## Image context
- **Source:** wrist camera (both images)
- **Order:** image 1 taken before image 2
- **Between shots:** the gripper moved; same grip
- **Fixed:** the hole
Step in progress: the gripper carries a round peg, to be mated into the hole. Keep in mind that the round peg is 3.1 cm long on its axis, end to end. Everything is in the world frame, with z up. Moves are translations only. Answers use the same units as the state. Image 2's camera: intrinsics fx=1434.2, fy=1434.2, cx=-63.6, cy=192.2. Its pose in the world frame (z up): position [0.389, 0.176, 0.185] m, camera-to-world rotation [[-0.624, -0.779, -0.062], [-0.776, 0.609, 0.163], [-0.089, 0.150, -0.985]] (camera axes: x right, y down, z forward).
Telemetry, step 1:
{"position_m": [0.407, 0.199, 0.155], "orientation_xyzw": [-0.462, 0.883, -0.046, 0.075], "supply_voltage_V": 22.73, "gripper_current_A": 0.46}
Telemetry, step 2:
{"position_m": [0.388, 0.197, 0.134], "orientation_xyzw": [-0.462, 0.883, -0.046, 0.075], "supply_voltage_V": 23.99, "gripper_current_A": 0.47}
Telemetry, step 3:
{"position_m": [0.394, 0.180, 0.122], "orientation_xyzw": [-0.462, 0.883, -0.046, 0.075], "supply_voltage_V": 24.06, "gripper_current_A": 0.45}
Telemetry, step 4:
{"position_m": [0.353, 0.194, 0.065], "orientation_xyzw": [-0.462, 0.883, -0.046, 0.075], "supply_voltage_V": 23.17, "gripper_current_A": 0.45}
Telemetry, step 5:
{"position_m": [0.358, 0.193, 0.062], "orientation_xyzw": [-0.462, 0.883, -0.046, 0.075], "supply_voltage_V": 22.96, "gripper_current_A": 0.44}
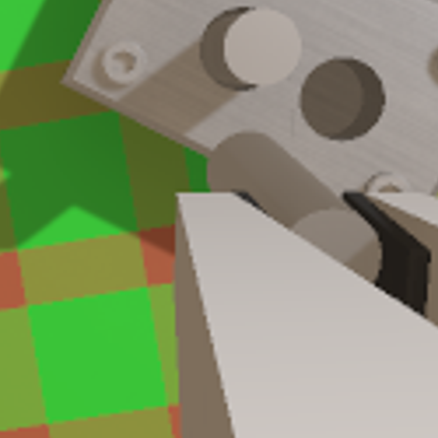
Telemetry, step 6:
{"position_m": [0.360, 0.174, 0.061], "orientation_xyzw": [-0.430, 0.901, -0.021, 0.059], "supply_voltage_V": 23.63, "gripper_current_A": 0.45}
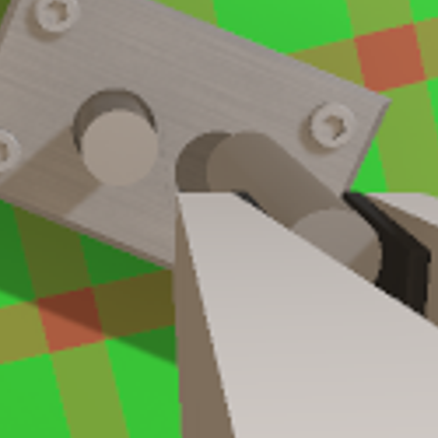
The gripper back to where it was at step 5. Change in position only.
[-0.002, 0.019, 0.001]

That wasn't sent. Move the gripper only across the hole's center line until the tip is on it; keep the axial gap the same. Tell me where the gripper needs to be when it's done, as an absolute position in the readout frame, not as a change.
[0.357, 0.176, 0.061]

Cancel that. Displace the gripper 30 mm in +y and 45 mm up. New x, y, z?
[0.360, 0.204, 0.106]
